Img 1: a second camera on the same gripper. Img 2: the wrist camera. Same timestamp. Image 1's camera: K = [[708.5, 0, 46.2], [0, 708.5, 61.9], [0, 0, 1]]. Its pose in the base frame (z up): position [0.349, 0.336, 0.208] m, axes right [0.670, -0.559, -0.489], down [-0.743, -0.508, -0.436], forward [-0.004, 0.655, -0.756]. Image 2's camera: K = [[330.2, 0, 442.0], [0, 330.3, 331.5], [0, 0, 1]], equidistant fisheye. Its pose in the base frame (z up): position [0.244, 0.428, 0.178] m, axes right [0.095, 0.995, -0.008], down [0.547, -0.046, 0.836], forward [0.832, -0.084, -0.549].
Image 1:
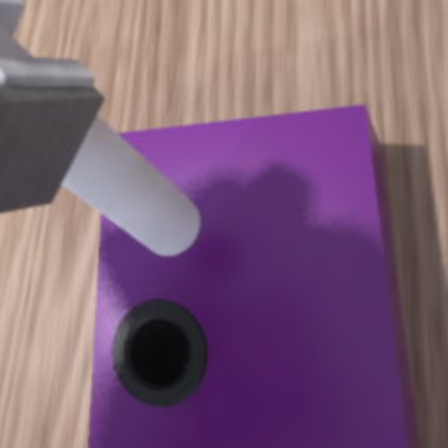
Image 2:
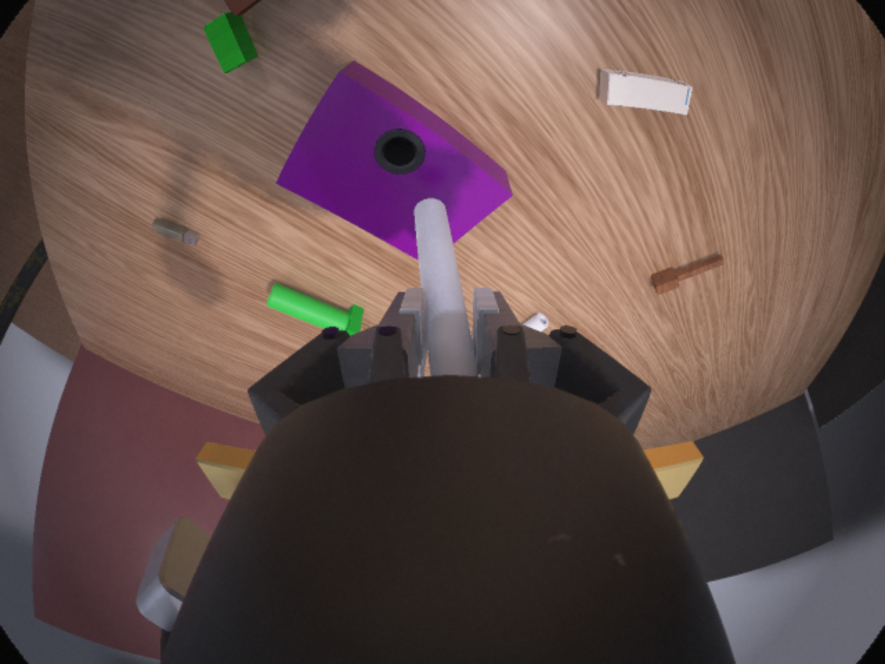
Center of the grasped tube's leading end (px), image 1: (170, 224)
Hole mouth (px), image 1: (157, 351)
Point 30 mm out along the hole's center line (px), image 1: (106, 333)
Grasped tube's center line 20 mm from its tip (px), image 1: (132, 193)
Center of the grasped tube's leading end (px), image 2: (429, 211)
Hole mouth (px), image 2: (399, 153)
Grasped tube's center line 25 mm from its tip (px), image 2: (435, 244)
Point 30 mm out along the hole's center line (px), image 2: (391, 184)
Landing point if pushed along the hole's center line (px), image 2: (431, 193)
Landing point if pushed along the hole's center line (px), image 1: (192, 241)
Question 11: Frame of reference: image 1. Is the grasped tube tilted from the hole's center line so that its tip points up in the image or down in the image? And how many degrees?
3° down
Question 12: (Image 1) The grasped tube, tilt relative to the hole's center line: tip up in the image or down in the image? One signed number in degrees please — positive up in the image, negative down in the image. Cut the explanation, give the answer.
-3
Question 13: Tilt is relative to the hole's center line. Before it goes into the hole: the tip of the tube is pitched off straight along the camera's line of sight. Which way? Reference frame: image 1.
Toward the lens
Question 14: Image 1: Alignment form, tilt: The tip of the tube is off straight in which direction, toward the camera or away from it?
The tip is off straight by 6° toward the camera.
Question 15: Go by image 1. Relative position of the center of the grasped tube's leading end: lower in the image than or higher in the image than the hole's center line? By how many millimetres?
28 mm higher
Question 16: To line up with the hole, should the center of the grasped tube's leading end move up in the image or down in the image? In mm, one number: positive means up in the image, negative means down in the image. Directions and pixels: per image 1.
-28
